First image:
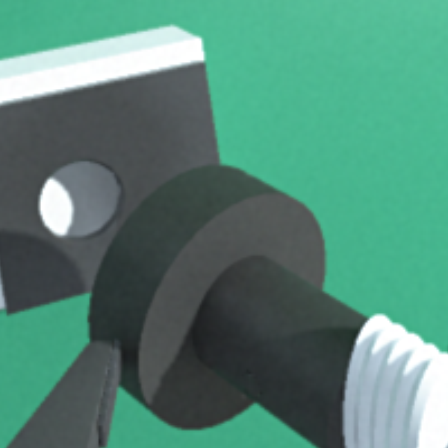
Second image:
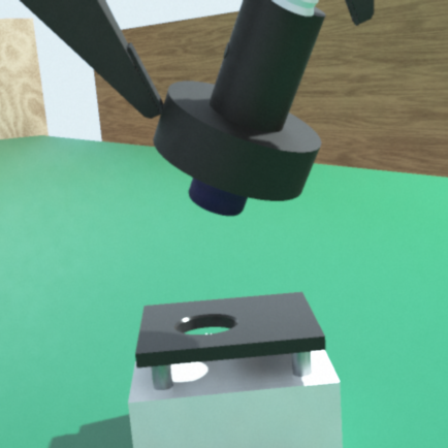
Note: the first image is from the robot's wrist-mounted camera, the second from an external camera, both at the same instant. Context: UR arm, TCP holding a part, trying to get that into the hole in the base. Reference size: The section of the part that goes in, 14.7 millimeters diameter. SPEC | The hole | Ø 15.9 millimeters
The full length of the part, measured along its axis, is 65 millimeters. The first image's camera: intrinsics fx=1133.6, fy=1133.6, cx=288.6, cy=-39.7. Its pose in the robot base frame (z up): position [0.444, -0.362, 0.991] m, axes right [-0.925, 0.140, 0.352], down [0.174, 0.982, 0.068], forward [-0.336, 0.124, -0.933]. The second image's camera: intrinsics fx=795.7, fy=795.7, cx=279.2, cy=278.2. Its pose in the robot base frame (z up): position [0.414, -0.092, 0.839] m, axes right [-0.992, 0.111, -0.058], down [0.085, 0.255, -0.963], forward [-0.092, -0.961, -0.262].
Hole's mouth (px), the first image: x=82, y=202
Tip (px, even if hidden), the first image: x=145, y=249
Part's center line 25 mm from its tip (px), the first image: x=243, y=314
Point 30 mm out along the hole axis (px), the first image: x=114, y=249
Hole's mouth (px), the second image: x=206, y=323
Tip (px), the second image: x=215, y=202
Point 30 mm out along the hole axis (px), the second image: x=196, y=211
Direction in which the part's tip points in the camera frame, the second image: [-0.34, 0.83, 0.43]
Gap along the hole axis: 32.2 mm
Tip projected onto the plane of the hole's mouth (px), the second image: x=224, y=322
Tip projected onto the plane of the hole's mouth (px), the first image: x=106, y=199
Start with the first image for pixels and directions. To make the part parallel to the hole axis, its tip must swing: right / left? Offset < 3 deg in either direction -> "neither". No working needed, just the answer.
Right
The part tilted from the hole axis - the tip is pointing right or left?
Left
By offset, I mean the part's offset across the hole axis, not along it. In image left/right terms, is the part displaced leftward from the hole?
No
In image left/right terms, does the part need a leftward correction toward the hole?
Yes
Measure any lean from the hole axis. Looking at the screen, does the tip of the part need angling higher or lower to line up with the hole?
Lower
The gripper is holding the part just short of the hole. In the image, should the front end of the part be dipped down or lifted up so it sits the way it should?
down
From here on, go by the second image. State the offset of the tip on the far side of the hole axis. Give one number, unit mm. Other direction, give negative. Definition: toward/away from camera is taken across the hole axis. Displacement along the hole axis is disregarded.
-0.6
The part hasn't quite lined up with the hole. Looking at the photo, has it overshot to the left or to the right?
It has overshot to the right.
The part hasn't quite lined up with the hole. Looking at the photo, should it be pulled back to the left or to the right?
It should be pulled back to the left.
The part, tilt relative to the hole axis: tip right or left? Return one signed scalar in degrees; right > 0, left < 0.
-22
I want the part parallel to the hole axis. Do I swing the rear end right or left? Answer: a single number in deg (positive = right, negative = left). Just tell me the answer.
-22
